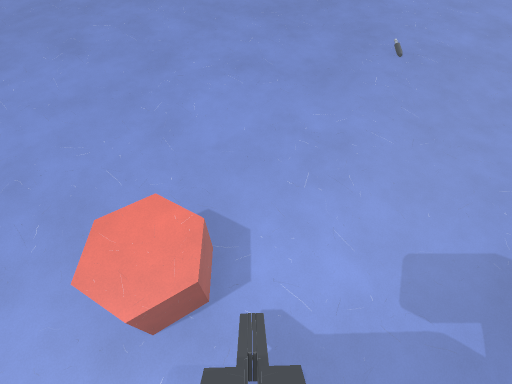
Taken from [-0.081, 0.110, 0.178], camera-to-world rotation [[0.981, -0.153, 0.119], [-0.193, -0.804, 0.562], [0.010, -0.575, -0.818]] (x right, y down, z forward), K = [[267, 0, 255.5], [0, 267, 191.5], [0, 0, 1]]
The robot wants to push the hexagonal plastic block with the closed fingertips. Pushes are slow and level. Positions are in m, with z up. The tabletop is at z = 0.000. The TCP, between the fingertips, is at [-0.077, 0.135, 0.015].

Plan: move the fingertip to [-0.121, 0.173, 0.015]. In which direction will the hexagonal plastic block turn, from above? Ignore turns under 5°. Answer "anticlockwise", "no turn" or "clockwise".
no turn
